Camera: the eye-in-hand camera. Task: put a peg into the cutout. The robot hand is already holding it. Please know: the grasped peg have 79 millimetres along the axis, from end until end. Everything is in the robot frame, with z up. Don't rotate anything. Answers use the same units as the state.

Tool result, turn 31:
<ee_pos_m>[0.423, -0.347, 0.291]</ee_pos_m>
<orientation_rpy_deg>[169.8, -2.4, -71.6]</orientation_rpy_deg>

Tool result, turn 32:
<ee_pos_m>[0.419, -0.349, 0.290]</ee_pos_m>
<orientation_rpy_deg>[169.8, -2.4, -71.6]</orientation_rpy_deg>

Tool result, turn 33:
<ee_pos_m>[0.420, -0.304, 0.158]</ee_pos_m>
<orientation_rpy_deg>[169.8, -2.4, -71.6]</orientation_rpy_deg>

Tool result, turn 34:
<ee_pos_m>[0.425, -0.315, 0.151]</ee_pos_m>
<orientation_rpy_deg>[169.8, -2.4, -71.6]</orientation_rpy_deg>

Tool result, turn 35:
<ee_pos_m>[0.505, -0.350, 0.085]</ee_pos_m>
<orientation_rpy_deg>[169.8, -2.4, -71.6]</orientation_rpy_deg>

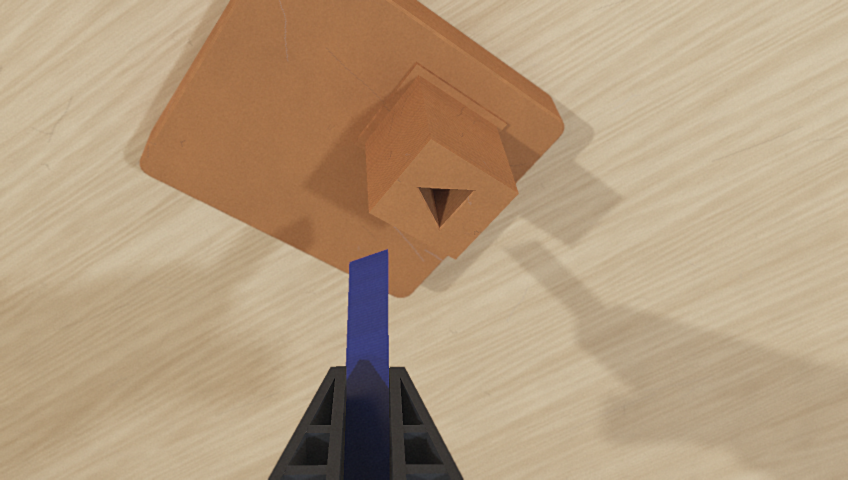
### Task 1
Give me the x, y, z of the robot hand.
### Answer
[0.505, -0.350, 0.085]
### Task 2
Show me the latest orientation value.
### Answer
[169.8, -2.4, -71.6]
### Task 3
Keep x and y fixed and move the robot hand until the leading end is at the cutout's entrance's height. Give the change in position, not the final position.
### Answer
[0.000, 0.000, -0.003]
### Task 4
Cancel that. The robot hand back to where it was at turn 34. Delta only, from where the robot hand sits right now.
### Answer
[-0.080, 0.035, 0.066]
